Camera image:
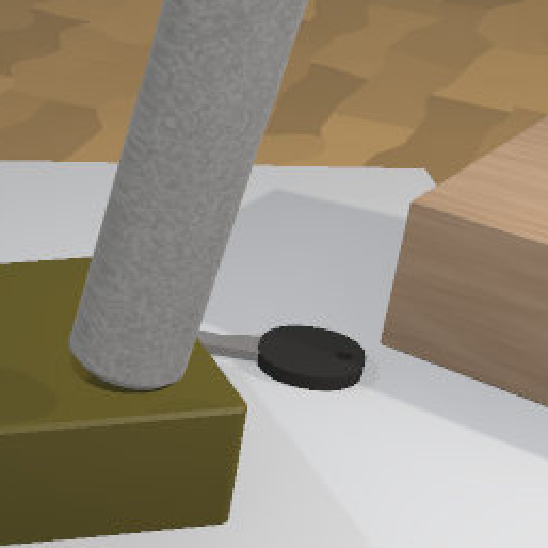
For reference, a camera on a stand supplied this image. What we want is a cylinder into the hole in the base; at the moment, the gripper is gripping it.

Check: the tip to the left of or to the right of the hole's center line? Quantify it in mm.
Left, 0.2 mm
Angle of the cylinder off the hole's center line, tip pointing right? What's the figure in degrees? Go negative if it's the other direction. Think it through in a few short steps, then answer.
Tip at (124, 362)
50 mm back along its center line: (199, 115)
If it were straight, that would be at (154, 110)
The difference has a component of 46.0 px right
At about 6.0 px/mm, that's 46.0 / 6.0 = 7.7 mm
Its upper end leans asin(7.7 / 50) = 9° that way, so its tip points left
Answer: -9
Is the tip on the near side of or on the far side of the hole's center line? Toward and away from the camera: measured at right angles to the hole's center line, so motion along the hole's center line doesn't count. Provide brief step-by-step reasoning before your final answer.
Tip at (124, 362), hole at (125, 364)
Gap along the axis ≈ 12.3 mm
Pushed straight in, it lands at (118, 417)
Its miss has a component of 53.4 px to the near side
Scale that way ≈ 2.61 px/mm
Offset = 53.4 / 2.61 = 20.5 mm
Answer: Near side
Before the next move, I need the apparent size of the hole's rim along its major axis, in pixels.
112 px
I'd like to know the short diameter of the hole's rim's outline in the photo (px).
55 px
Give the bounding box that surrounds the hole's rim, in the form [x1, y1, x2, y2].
[70, 337, 181, 393]
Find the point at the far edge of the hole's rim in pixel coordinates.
(128, 338)
